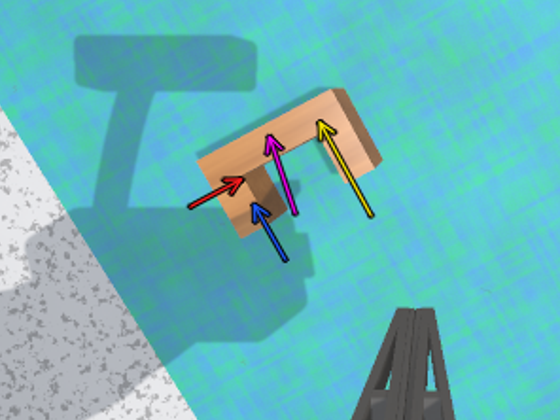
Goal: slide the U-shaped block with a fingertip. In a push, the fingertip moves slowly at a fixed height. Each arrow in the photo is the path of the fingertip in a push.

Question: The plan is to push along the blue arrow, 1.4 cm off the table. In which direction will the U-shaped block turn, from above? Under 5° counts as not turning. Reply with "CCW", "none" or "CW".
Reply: CW
